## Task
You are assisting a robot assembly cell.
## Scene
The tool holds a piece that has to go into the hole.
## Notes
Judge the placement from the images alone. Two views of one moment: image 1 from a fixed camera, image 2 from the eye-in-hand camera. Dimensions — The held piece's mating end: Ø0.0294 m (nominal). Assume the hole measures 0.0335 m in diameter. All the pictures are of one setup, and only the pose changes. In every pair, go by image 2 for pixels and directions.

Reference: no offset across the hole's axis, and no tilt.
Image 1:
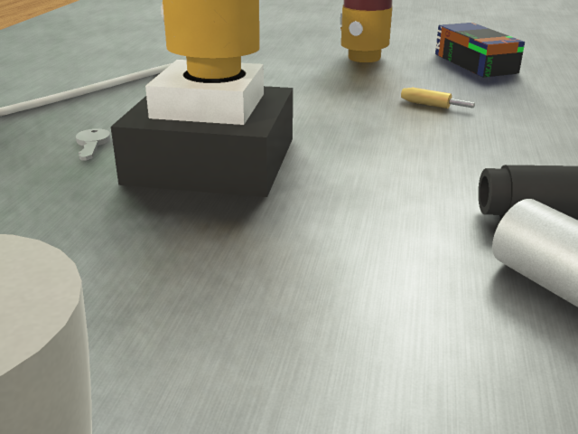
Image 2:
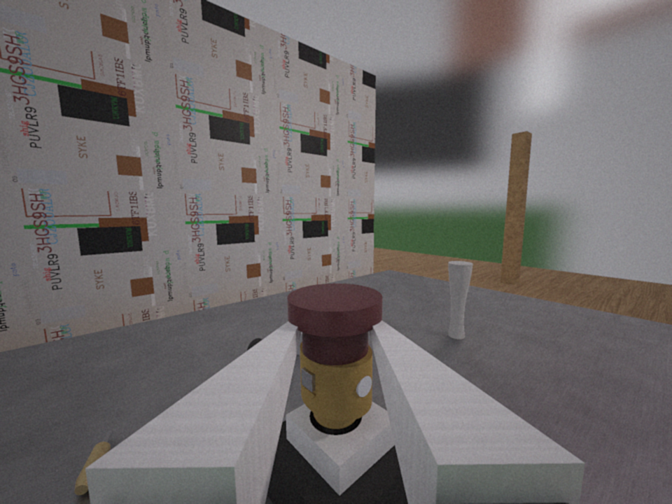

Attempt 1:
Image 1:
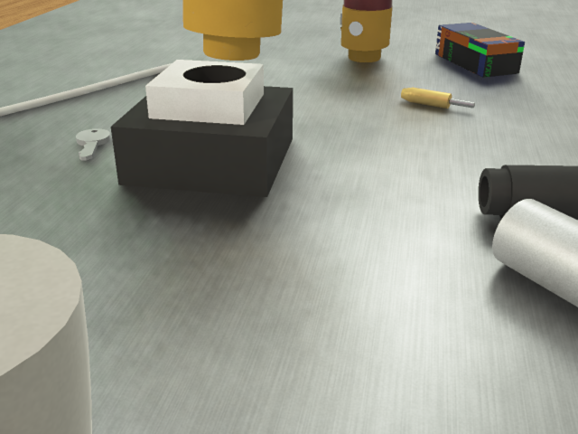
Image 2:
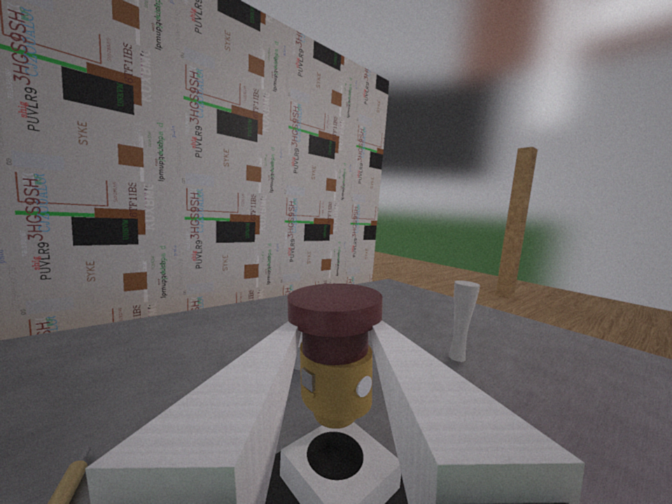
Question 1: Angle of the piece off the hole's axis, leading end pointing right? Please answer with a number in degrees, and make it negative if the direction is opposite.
4
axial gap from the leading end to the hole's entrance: 14.1 mm

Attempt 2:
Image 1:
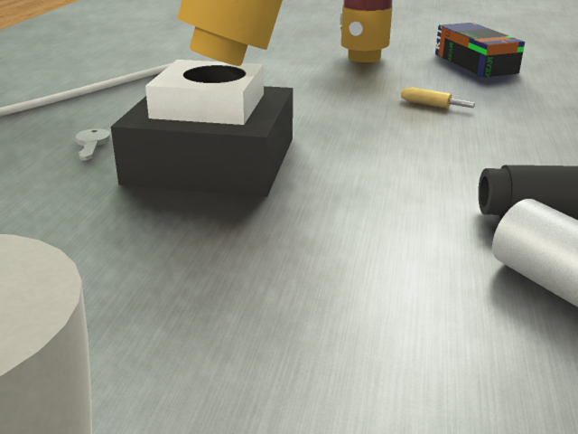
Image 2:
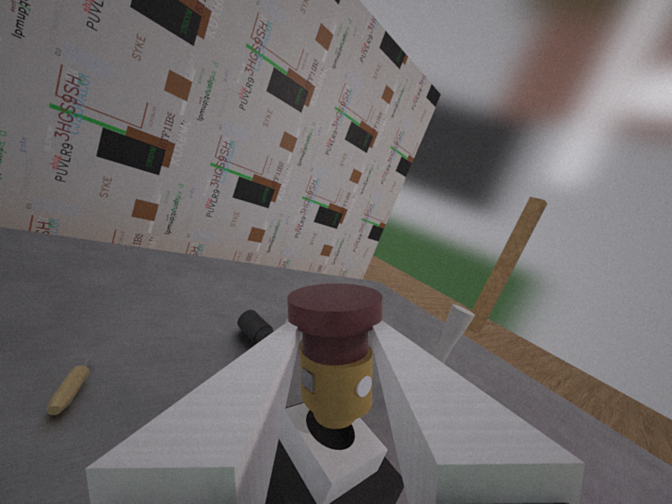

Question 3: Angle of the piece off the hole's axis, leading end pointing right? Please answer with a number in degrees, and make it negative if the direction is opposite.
22
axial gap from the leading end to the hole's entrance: 9.3 mm

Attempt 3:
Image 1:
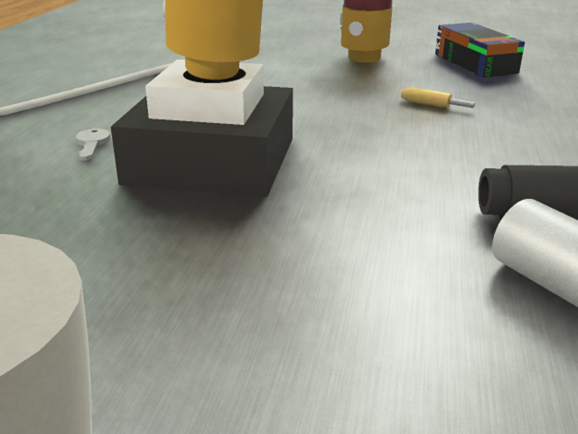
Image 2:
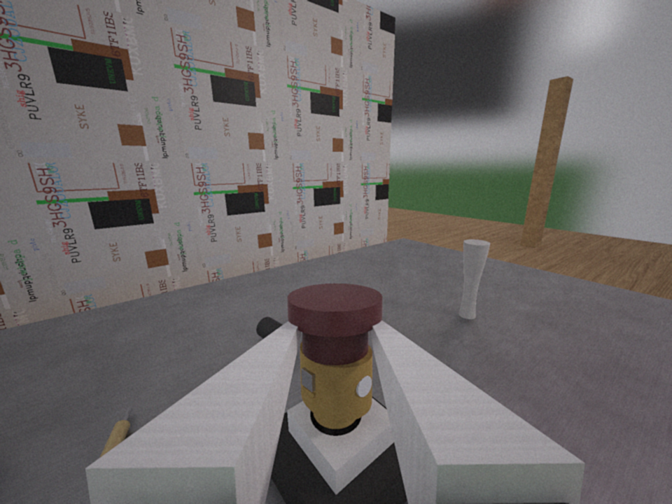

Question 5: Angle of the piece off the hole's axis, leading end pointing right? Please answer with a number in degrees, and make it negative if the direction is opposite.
0
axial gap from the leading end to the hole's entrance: 2.2 mm

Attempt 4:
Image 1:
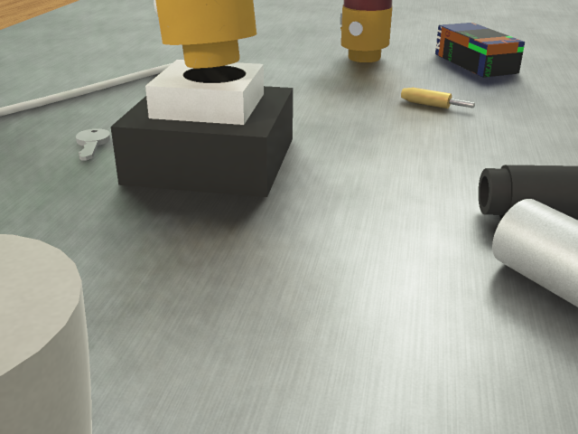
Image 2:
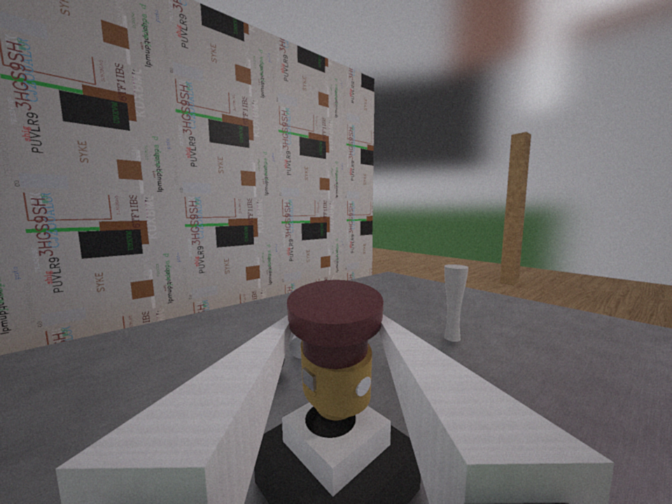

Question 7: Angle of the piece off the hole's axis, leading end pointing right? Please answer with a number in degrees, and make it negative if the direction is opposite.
0
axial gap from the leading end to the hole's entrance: 7.5 mm

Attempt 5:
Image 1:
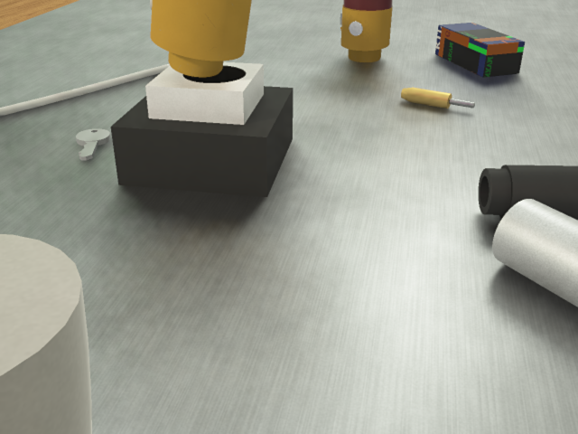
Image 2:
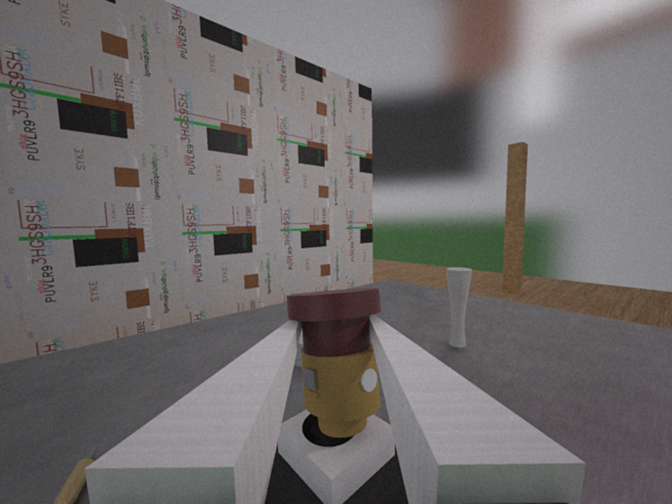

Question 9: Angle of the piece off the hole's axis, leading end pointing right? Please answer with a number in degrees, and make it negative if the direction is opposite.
3
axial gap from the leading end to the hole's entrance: 4.6 mm
